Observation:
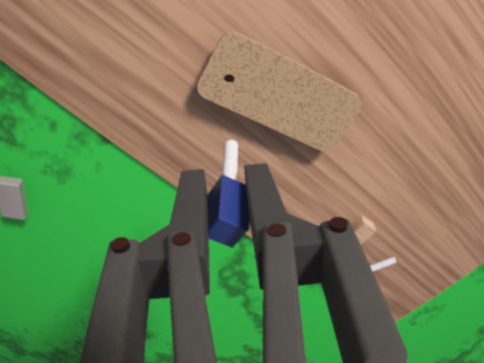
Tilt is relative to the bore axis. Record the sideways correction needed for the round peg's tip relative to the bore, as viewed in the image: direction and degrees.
Left, 2.9°
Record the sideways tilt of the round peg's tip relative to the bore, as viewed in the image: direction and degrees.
Right, 2.9°
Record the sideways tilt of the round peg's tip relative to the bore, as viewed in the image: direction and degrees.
Right, 2.9°
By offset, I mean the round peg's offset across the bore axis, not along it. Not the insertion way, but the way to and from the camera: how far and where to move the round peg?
4 mm closer to the camera
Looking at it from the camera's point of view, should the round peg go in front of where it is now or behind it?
front
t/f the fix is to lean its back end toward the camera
true
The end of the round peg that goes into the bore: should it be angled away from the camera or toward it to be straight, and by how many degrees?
Away from the camera, 5.2°
